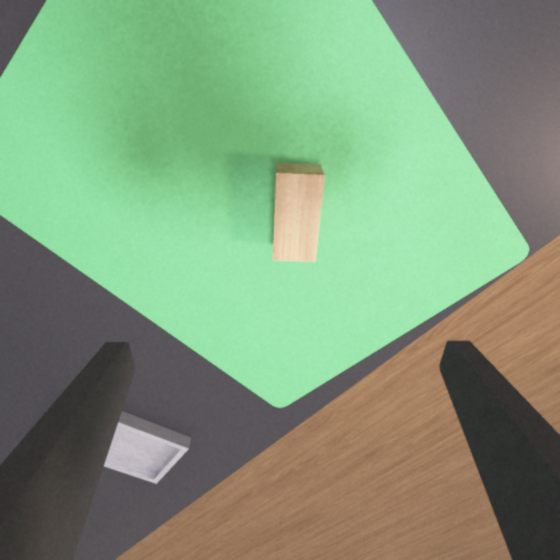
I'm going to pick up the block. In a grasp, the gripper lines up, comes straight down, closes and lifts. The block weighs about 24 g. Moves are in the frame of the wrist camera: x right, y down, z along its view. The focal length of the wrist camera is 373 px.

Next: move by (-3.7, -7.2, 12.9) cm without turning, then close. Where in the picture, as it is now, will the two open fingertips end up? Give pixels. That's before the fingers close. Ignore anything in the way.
(152, 209) and (304, 209)

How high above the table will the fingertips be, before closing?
0.8 cm

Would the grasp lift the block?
No.

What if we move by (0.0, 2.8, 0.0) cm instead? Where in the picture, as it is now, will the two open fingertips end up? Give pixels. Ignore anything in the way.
(132, 438) and (442, 437)

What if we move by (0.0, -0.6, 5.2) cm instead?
(176, 318) and (394, 317)

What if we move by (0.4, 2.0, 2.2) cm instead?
(164, 394) and (428, 392)

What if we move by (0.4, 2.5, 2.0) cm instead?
(162, 409) and (429, 408)

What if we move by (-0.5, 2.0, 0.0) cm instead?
(118, 415) and (428, 414)

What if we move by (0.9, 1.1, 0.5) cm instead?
(163, 384) and (461, 382)
